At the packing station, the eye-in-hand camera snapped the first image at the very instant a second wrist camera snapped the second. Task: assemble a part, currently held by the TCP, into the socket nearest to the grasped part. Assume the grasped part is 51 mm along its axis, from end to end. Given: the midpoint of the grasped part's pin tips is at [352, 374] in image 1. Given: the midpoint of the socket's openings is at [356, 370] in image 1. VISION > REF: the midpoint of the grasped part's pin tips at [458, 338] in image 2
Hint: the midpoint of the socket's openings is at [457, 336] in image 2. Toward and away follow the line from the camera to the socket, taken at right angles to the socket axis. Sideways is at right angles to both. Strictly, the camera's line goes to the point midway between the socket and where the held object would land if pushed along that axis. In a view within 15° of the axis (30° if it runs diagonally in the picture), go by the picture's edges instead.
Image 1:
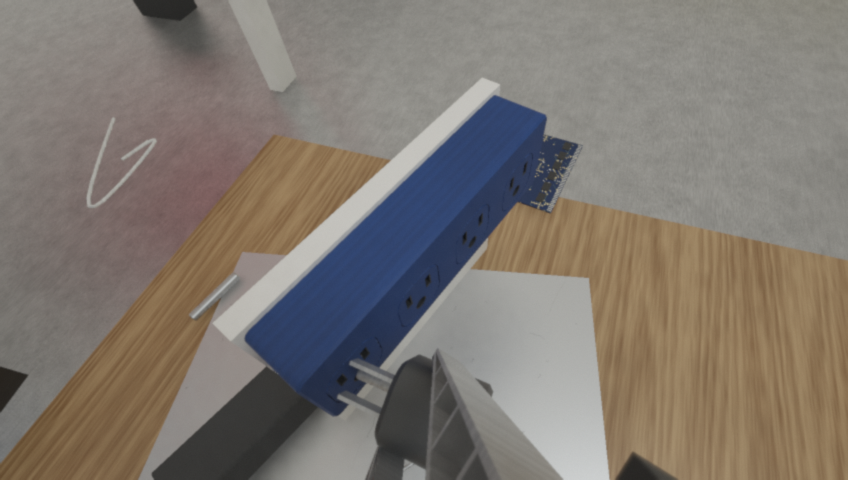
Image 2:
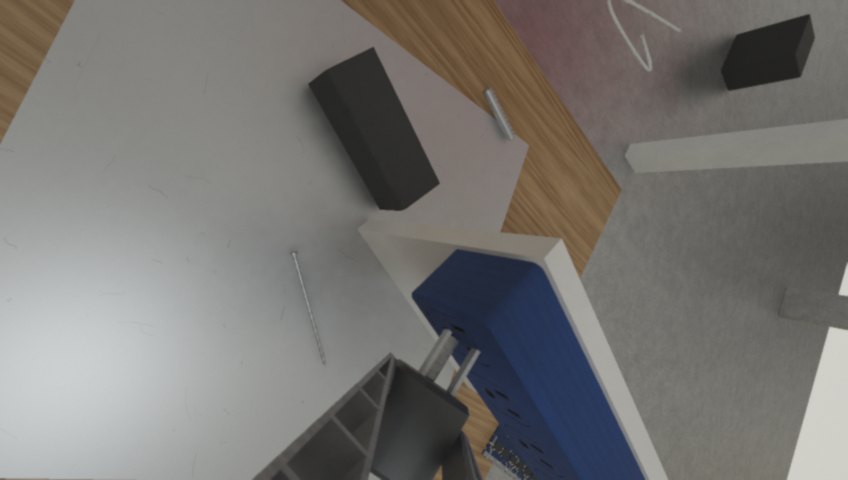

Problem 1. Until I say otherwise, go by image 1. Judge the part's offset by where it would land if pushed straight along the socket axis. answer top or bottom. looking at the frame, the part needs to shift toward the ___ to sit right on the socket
top

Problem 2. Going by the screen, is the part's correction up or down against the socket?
The correction is up on the screen.

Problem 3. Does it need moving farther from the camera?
Yes.

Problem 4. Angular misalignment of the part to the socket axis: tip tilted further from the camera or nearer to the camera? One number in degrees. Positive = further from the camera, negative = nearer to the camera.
-2

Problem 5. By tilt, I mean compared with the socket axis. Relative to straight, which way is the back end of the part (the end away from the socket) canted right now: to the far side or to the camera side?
Far side

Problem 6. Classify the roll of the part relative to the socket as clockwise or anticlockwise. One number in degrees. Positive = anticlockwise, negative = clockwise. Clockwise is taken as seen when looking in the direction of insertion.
+26

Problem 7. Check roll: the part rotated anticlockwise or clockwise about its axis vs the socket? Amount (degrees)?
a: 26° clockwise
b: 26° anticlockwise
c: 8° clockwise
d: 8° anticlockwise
b

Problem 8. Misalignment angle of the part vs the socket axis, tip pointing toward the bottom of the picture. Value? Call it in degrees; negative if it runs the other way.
+15

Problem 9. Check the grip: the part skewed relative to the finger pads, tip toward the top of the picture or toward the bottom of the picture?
down
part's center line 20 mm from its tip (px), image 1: [399, 396]
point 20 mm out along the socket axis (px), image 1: [394, 403]
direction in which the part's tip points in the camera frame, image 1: [-0.91, -0.31, 0.27]
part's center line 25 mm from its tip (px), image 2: [422, 397]
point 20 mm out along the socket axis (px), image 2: [422, 375]
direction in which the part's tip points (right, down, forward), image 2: [0.55, -0.80, 0.25]
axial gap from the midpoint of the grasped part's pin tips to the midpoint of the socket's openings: 1 mm
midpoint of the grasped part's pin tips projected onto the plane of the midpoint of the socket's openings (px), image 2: [461, 335]
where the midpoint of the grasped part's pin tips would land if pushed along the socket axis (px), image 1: [349, 372]

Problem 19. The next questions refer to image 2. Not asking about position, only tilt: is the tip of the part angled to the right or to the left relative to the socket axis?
left

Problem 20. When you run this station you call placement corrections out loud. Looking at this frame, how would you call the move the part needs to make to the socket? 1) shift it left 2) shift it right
1

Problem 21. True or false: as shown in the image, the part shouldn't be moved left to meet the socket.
False
